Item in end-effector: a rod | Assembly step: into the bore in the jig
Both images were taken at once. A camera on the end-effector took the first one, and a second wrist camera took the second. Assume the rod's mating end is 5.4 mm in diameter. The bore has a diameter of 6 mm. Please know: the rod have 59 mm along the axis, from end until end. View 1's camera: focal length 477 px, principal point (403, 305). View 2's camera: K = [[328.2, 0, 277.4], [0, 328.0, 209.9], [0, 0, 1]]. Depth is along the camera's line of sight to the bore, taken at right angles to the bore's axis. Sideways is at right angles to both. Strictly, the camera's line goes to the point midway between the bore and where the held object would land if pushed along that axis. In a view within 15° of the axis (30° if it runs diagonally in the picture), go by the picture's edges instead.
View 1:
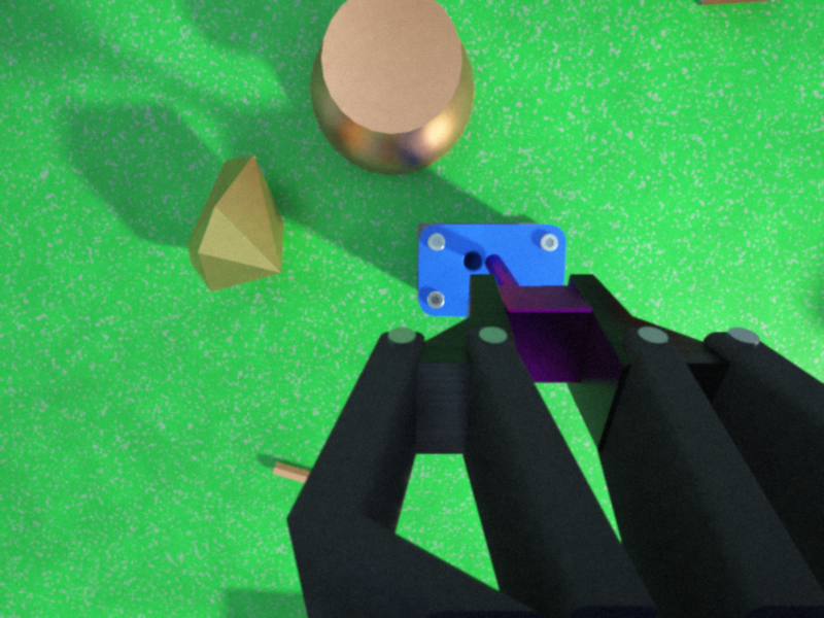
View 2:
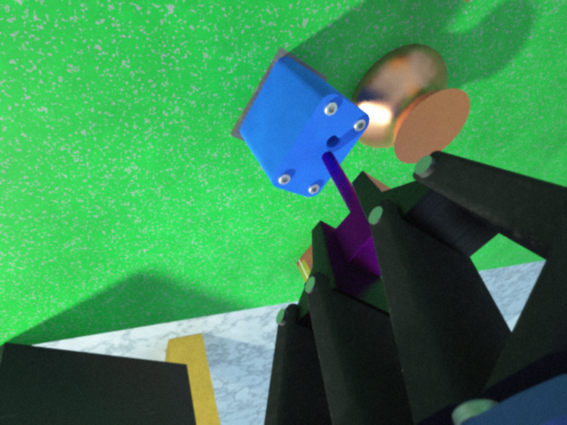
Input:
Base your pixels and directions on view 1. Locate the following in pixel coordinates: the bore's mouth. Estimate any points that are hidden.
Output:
(472, 261)
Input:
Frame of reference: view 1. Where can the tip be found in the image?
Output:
(493, 262)
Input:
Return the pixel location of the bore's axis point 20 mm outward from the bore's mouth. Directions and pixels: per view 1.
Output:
(478, 264)
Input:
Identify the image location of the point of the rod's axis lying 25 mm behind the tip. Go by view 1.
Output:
(510, 289)
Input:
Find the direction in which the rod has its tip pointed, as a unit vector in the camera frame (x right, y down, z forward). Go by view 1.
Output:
[0.00, -0.37, 0.93]
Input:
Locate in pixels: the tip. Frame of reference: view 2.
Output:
(327, 157)
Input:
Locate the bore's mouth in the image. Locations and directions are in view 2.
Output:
(333, 142)
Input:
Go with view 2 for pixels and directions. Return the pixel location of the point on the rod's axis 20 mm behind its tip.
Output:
(341, 182)
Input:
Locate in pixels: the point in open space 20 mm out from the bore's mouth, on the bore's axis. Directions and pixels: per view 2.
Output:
(358, 167)
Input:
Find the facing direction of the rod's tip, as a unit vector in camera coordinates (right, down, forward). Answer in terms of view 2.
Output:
[-0.16, -0.61, 0.78]
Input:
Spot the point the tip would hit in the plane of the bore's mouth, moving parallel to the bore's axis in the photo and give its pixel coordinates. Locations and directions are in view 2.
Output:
(324, 153)
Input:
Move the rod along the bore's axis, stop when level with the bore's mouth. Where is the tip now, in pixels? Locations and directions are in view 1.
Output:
(492, 262)
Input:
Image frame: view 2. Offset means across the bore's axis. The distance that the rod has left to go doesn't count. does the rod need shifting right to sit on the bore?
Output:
yes
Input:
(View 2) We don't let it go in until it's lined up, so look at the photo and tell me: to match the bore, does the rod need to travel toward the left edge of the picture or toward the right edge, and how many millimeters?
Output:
Toward the right edge, 6.0 mm
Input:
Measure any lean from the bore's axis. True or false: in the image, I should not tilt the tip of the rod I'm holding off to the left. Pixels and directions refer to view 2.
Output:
False
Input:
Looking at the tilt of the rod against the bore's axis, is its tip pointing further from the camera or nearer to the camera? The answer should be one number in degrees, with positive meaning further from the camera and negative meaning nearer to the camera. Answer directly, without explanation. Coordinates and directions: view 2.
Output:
12
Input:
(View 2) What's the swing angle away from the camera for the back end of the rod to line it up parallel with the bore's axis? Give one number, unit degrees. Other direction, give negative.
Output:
12
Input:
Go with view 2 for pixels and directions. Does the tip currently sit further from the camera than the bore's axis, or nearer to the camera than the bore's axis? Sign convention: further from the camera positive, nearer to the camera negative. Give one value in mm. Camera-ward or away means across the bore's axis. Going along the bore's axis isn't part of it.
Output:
1.4
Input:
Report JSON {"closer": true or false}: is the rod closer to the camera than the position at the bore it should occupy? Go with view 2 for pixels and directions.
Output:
{"closer": false}
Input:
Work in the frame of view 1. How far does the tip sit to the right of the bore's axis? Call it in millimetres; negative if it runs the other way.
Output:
6.2
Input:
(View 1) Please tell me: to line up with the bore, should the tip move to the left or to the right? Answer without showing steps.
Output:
left
